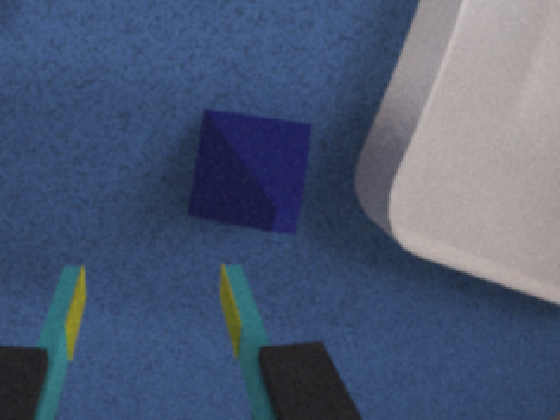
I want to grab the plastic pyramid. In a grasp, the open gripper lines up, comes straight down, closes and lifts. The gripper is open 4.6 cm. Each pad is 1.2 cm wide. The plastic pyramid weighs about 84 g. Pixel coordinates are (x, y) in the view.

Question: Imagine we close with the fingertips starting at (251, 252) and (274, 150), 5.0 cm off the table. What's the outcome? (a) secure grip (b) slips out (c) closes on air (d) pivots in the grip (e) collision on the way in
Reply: a
